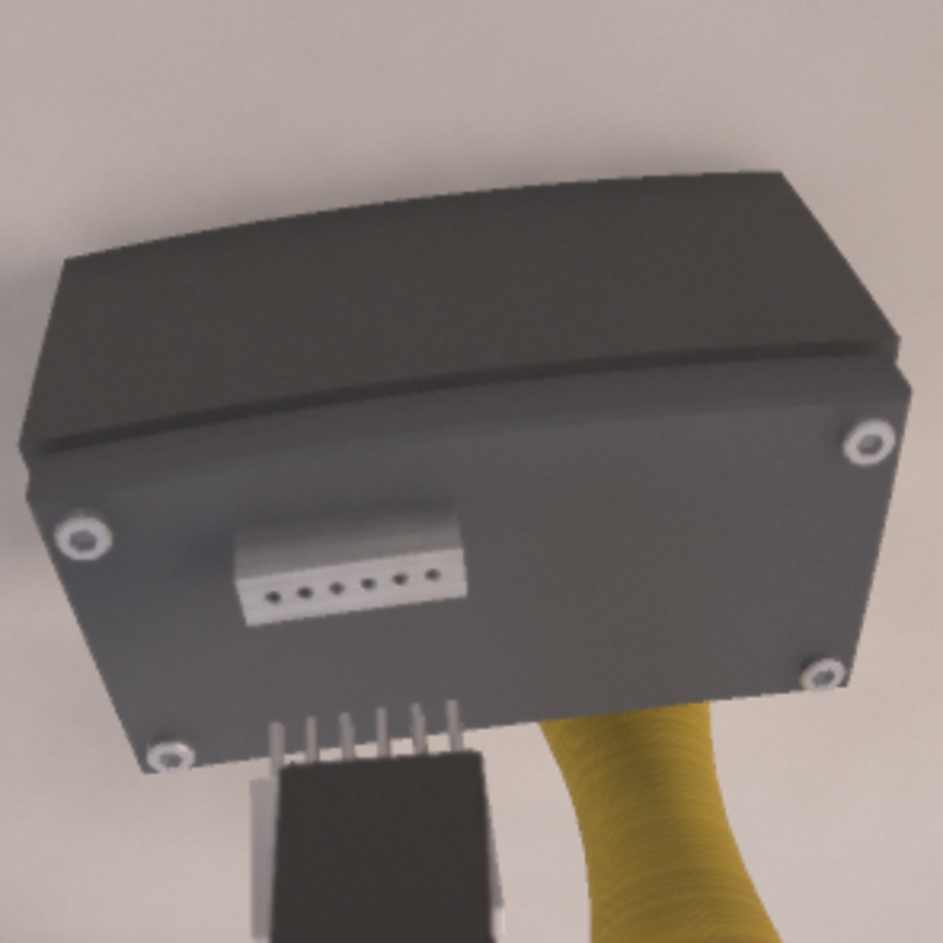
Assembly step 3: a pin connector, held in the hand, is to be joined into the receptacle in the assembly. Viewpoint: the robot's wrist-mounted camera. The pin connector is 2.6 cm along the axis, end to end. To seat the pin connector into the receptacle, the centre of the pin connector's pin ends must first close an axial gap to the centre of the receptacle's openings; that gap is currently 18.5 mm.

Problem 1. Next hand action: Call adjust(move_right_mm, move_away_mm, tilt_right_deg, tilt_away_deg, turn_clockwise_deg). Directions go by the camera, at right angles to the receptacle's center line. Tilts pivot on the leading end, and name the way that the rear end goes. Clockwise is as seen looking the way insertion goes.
adjust(-0.1, -0.1, 0, 0, 0)
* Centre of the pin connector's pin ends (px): (363, 715)
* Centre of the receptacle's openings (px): (352, 587)
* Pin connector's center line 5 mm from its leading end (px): (366, 753)
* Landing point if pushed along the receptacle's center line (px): (353, 588)
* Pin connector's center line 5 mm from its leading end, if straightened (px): (366, 753)
